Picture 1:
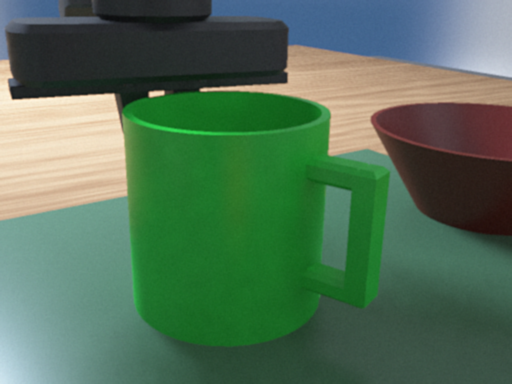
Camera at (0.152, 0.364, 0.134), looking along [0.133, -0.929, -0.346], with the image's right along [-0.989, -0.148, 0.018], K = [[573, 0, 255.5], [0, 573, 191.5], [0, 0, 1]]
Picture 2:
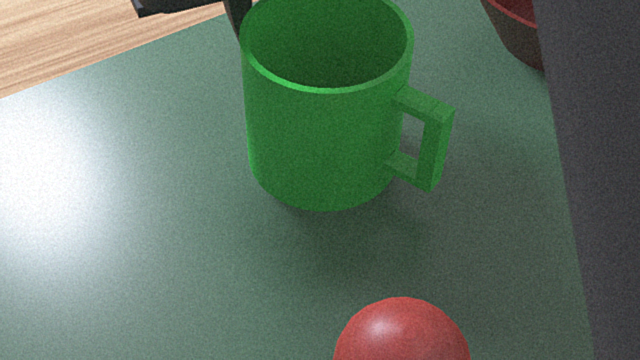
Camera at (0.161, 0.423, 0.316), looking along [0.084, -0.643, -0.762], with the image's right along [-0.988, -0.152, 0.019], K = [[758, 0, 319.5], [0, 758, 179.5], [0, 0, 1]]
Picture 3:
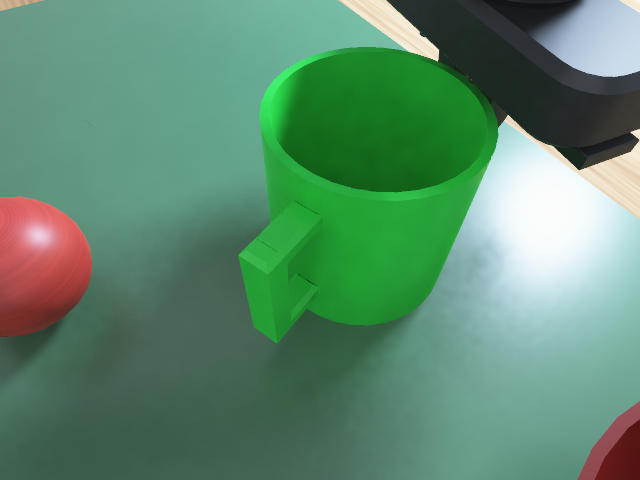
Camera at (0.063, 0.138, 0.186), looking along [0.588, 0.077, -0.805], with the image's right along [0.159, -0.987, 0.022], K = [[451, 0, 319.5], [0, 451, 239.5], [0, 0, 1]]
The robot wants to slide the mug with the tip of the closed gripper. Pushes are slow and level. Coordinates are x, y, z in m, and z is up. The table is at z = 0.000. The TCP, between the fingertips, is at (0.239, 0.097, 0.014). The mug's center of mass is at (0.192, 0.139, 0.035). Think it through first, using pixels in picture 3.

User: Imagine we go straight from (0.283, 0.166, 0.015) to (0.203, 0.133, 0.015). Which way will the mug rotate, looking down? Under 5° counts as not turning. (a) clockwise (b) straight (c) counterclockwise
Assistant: Center of mass: (356, 211)
Path: (326, 112) to (367, 223)
Looking along the push, its line passes 0.010 m left of the center of mass.
Pushing on the left turns it clockwise.
Answer: a
